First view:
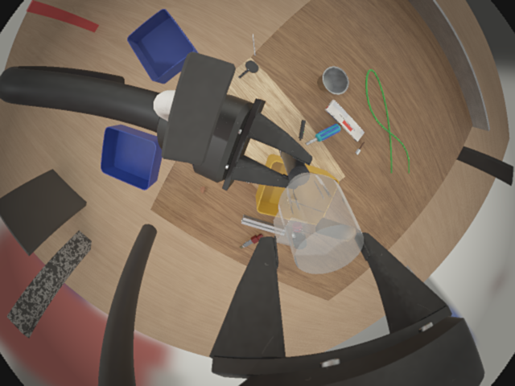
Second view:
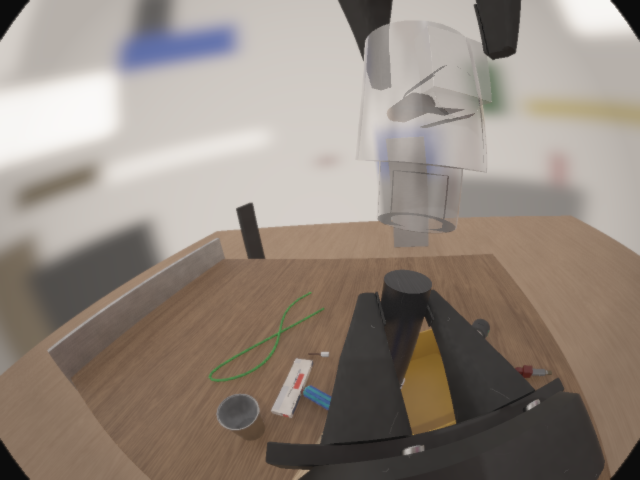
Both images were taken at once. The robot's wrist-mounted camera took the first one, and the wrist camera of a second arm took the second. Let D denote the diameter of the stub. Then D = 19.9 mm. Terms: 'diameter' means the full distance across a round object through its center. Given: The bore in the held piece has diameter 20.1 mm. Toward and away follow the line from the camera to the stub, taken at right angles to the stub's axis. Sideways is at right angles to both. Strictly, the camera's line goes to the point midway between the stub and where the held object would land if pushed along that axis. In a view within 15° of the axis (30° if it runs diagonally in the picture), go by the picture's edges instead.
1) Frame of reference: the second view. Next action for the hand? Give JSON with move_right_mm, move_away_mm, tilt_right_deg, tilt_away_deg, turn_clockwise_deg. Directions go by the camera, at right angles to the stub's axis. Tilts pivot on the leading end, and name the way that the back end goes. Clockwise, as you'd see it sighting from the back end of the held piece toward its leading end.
{"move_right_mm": 0.0, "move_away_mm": 0.0, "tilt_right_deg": 0, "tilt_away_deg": 0, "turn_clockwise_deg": 0}
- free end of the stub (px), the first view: x=299, y=176
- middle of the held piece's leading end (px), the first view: x=305, y=189
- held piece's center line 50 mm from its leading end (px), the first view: x=323, y=233
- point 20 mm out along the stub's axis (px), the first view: x=304, y=187
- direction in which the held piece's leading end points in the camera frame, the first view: [0.00, -0.52, 0.86]
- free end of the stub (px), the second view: x=408, y=280
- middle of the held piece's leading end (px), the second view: x=416, y=221
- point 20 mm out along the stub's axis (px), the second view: x=415, y=232
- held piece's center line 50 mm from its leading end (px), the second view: x=421, y=83
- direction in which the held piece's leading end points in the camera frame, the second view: [0.00, 0.95, 0.33]
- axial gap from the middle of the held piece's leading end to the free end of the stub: 24.1 mm
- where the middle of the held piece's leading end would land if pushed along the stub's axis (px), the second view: x=408, y=280
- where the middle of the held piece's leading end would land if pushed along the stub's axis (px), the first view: x=299, y=176
